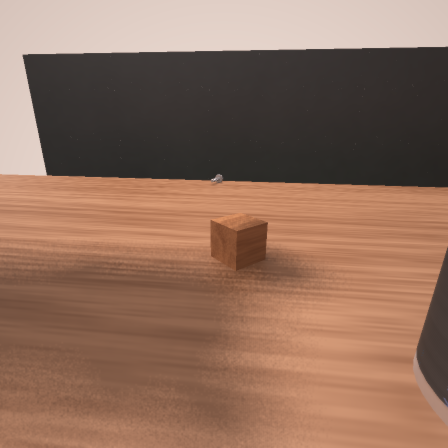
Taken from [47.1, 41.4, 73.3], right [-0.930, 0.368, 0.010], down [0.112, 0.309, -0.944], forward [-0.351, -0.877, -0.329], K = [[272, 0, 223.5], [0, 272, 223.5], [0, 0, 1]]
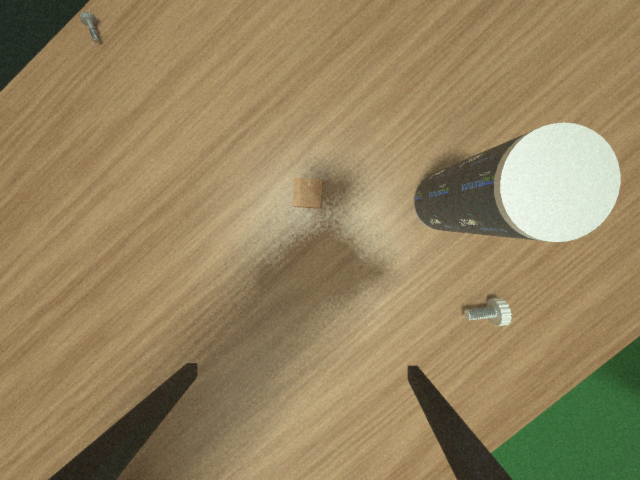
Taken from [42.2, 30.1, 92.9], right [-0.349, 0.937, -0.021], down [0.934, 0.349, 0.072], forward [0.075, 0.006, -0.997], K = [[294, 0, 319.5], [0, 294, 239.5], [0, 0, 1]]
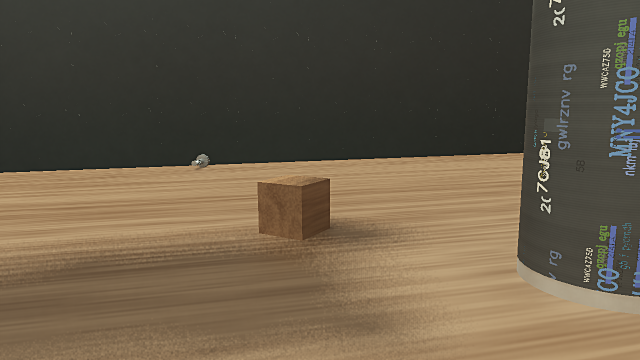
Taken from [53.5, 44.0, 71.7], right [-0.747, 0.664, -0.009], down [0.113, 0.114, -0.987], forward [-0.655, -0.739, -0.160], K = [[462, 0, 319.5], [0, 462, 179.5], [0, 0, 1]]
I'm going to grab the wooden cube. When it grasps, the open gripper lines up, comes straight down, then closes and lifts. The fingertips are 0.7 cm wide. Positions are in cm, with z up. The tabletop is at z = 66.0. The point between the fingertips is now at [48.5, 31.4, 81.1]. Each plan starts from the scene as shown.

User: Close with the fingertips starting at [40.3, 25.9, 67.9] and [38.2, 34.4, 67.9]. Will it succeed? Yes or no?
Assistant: No

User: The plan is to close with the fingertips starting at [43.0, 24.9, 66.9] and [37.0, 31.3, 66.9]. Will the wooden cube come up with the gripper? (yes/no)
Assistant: yes

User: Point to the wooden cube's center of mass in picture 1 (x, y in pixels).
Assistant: [238, 239]
